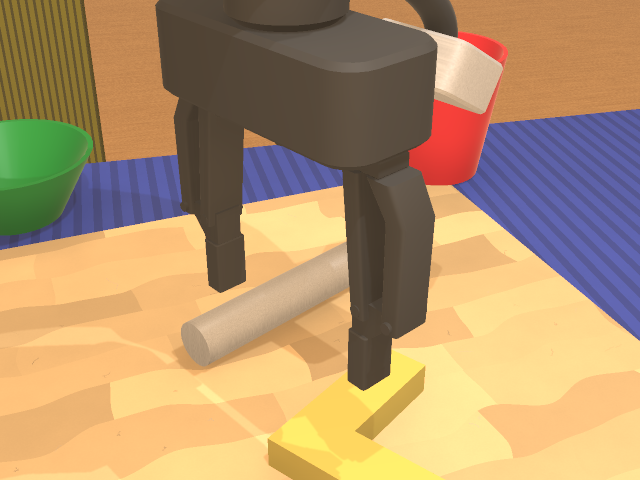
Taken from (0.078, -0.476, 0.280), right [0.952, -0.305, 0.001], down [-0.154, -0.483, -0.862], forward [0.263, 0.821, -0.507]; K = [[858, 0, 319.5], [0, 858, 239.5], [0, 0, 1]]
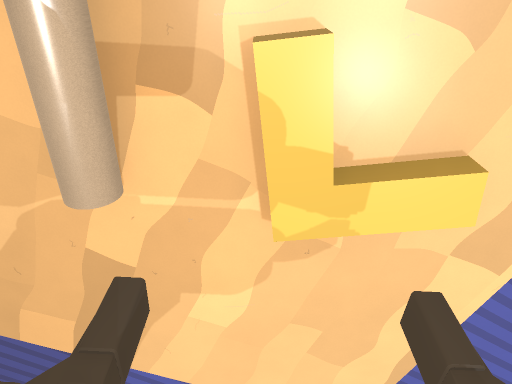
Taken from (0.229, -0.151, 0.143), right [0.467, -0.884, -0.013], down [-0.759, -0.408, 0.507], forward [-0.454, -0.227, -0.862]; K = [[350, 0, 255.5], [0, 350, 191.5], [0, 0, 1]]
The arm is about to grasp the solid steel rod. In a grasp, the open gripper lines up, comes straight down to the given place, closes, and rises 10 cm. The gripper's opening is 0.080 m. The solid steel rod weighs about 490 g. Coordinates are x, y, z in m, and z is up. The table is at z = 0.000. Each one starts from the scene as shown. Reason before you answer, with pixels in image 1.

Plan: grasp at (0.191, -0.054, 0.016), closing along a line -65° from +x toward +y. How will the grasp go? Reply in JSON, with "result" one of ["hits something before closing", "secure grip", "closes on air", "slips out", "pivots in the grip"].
Open fingertips: (241, 226) and (329, 277)
Their height above the table: 0.016 m
Way in: a finger hits the solid steel rod at (321, 273).
Answer: {"result": "hits something before closing"}

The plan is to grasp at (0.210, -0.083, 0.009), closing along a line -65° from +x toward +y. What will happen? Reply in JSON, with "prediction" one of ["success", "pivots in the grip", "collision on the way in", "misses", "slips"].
Open fingertips: (283, 253) and (379, 309)
Their height above the table: 0.009 m
Way in: clear.
The fingers overlap it by 0.016 m from their tips.
Width at the pads: 0.024 m
Once gripped, the pads press on it head-on.
Weight: about 490 g
Center of mass: (292, 293), 0.027 m horizontally from the middle of where it's gripped
The pads can hold that.
Answer: {"prediction": "success"}
